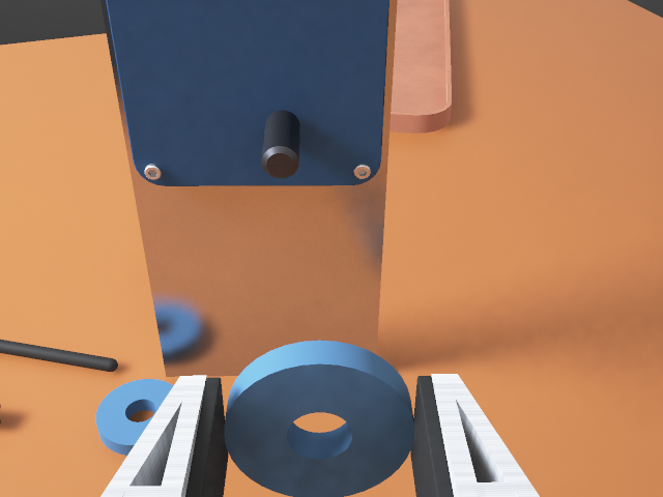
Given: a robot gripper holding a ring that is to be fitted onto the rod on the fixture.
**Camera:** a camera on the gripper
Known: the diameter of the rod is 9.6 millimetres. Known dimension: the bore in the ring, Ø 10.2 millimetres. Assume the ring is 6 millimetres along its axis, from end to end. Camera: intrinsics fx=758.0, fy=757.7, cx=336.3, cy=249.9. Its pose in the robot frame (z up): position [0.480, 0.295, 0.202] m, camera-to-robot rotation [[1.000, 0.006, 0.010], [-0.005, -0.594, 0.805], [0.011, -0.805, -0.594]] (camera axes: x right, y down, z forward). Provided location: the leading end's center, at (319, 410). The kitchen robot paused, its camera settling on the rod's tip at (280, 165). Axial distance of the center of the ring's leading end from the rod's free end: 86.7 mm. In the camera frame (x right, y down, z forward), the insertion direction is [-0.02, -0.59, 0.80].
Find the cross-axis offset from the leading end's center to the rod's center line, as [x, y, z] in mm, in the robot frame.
[-9.5, -0.2, -4.9]
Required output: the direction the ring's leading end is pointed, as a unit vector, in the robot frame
[-0.02, 1.00, -0.06]
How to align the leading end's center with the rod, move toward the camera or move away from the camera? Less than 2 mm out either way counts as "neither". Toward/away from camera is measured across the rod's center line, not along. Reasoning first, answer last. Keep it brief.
Leading end at (319, 410), rod at (280, 165)
Gap along the axis ≈ 86.7 mm
Pushed straight on, it lands at (317, 148)
Its miss has a component of 18.4 px toward the camera
Scale that way ≈ 3.45 px/mm
Offset = 18.4 / 3.45 = 5.3 mm
=> Away
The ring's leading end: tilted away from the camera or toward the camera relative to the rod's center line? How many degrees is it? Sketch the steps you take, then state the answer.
Leading end at (319, 410)
10 mm back along its center line: (319, 458)
If it were straight, that would be at (320, 461)
The difference has a component of 2.7 px toward the camera
At about 4.29 px/mm, that's 2.7 / 4.29 = 0.6 mm
Its back end leans asin(0.6 / 10) = 3° that way, so its leading end points away from the camera
=> Away, 3 deg
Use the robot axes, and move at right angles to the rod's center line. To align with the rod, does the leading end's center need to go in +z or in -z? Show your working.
Move right ≈ -9.3 mm, along [1.00, 0.02, -0.05]
Move away from the camera ≈ 5.3 mm, along [-0.05, 0.00, -1.00]
z: -9.3 × -0.05 + 5.3 × -1.0 = -4.8 mm
=> -z
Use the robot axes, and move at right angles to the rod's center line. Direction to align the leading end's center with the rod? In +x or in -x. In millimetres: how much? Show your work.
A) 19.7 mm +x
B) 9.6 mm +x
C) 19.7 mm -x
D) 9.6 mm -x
Move right ≈ -9.3 mm, along [1.00, 0.02, -0.05]
Move away from the camera ≈ 5.3 mm, along [-0.05, 0.00, -1.00]
x: -9.3 × 1.0 + 5.3 × -0.05 = -9.6 mm
=> D
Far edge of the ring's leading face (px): (315, 472)
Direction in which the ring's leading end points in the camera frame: [-0.02, -0.54, 0.84]
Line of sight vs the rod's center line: 30 deg
